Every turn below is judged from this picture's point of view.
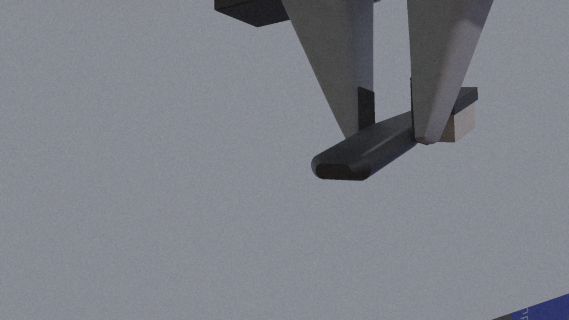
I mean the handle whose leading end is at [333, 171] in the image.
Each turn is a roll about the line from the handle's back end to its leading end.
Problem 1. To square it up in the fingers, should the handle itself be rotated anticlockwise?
yes
